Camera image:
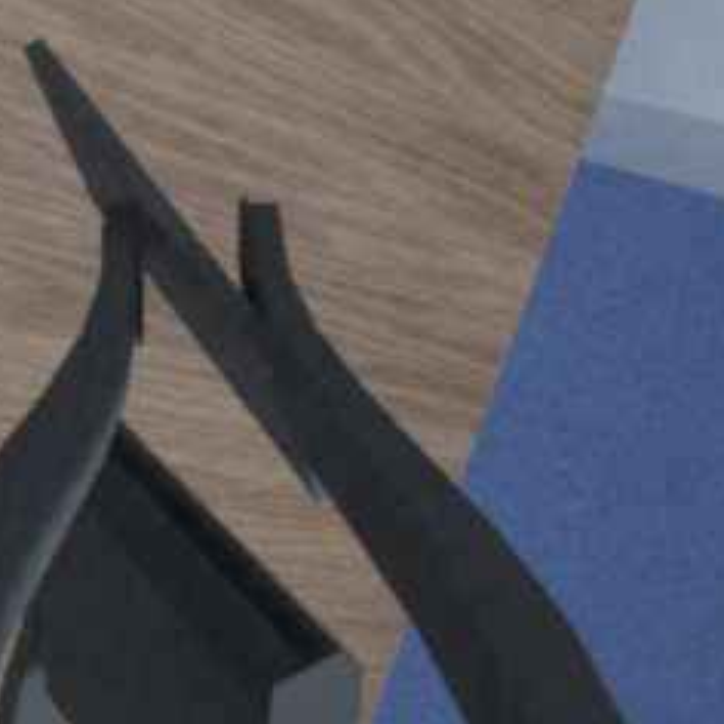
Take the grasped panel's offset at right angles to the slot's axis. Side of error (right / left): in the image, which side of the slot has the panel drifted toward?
Right
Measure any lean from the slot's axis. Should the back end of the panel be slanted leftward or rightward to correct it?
It should be slanted rightward.
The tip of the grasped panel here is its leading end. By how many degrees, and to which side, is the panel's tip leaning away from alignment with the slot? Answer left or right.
8 degrees, right
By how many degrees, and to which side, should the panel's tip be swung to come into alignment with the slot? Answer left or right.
8 degrees, left
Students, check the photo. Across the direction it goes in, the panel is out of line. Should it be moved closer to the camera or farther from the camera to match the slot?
Closer
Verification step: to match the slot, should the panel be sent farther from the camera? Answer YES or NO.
NO
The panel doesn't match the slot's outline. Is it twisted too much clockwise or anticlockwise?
clockwise
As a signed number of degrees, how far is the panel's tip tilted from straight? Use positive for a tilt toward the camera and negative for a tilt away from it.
-32°
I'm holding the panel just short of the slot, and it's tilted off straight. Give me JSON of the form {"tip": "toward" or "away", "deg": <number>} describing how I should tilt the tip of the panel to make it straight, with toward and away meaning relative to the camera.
{"tip": "toward", "deg": 32}
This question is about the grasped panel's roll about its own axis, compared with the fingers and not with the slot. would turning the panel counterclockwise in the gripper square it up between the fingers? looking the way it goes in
no
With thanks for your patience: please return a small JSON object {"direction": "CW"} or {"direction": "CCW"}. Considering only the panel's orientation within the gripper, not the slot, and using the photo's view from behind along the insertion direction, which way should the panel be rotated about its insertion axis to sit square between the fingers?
{"direction": "CW"}
